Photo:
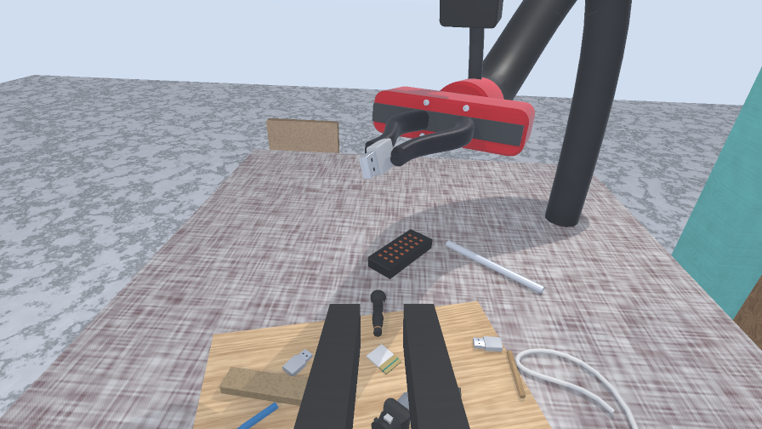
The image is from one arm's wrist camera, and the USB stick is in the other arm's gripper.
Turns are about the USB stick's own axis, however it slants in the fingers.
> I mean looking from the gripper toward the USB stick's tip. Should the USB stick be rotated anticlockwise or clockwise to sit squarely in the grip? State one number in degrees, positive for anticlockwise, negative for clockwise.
16
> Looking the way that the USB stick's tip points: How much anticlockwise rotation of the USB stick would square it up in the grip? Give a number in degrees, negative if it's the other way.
16
